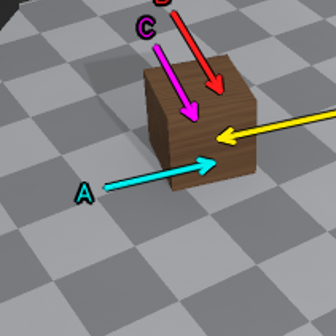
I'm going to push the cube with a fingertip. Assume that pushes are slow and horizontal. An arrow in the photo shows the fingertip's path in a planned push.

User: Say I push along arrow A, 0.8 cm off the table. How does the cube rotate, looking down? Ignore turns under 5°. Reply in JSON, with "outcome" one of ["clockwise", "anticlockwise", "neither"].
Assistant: {"outcome": "anticlockwise"}
